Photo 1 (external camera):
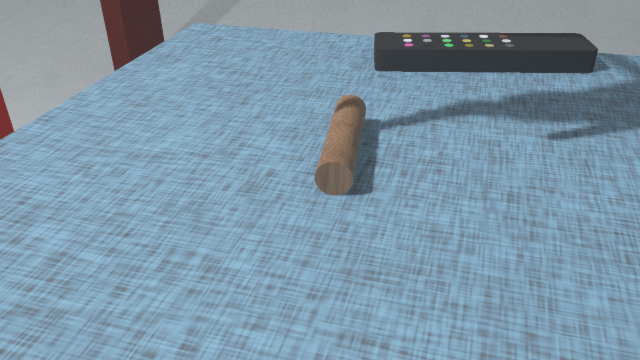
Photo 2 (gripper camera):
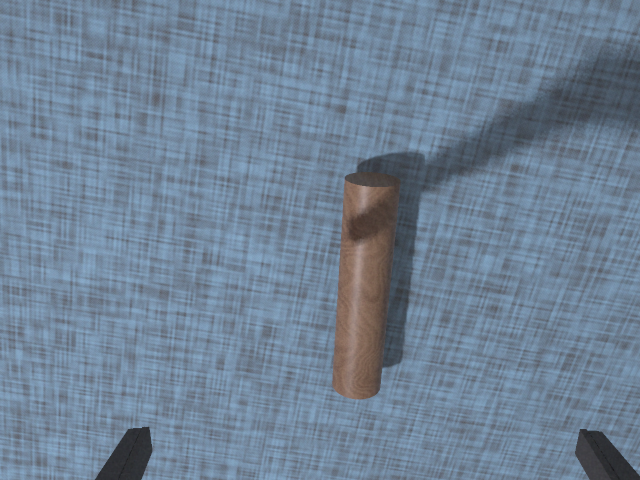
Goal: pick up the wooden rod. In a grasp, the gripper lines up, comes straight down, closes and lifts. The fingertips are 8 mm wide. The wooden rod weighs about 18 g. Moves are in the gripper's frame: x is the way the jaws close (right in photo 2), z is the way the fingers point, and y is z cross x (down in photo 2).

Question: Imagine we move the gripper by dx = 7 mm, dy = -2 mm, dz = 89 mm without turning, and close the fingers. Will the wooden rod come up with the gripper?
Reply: Yes

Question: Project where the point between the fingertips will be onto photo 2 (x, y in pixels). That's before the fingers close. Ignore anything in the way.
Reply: [366, 281]

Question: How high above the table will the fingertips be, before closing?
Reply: 5 mm

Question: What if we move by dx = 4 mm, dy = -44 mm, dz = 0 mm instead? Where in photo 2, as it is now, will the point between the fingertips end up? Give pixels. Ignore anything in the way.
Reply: [384, 284]

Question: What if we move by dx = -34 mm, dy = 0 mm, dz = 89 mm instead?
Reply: [265, 286]

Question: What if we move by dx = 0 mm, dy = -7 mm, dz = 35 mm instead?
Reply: [356, 342]

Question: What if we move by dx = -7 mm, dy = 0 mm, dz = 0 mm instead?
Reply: [336, 439]
